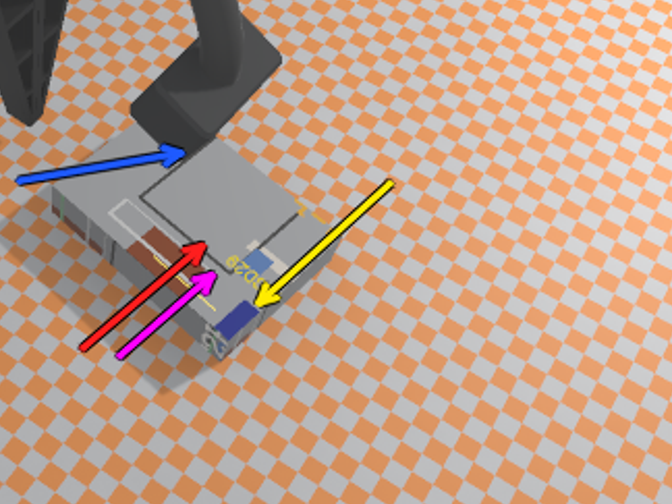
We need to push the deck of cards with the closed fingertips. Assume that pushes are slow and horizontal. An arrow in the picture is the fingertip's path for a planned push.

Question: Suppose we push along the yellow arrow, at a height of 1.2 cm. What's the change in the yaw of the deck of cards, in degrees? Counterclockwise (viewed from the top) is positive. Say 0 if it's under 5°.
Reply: -38
